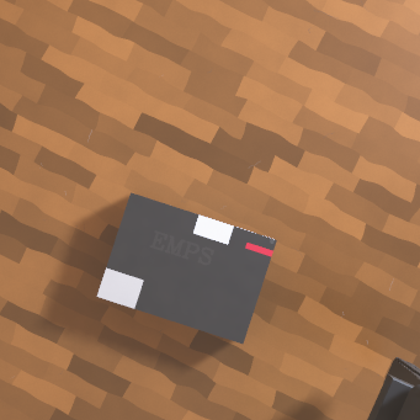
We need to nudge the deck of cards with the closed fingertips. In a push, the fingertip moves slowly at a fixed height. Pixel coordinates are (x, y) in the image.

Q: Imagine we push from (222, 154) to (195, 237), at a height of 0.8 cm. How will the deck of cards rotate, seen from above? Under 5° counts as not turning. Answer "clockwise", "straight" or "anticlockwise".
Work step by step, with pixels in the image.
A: In the image, it goes mostly down.
The center of mass is at (186, 266).
The push's line passes through the center of mass.
Pushing down, through the center of mass, slides it with almost no turn.
Answer: straight
